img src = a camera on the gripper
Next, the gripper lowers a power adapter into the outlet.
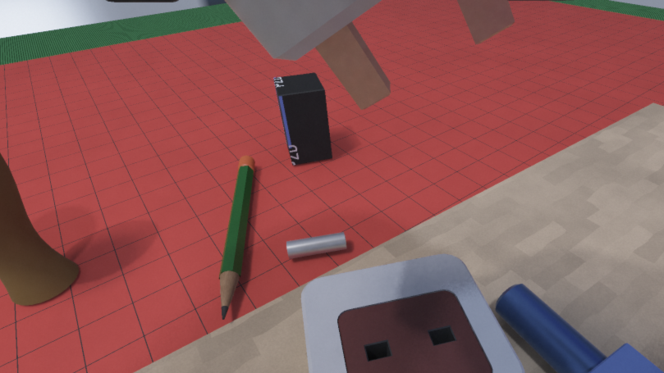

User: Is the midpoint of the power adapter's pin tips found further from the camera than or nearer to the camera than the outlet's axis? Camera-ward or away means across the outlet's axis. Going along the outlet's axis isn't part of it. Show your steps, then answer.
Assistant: Lower end at x=431, y=67, outlet at x=410, y=342
Gap along the axis ≈ 87.4 mm
Pushed straight in, it lands at x=408, y=336
Its miss has a component of 6.4 px further from the camera
Scale that way ≈ 2.73 px/mm
Offset = 6.4 / 2.73 = 2.3 mm
Answer: further
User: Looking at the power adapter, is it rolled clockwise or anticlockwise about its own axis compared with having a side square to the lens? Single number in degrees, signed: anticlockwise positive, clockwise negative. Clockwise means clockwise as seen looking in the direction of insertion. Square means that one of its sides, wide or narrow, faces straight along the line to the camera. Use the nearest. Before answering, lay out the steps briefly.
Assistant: Across its lower end, its midline runs from x=363, y=106 to x=512, y=19
Square to the camera, that would run from x=363, y=111 to x=509, y=15
So it's rolled about 7° clockwise
Answer: -7
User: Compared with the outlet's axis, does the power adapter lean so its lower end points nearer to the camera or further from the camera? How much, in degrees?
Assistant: further, 11 degrees
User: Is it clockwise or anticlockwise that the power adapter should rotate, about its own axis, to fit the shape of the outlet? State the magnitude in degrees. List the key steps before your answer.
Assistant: Across its lower end, its midline runs from x=363, y=106 to x=512, y=19
Matched to the outlet, that would run from x=364, y=116 to x=503, y=12
So it's rolled about 16° clockwise
Answer: anticlockwise, 16 degrees
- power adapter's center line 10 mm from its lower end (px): x=402, y=13
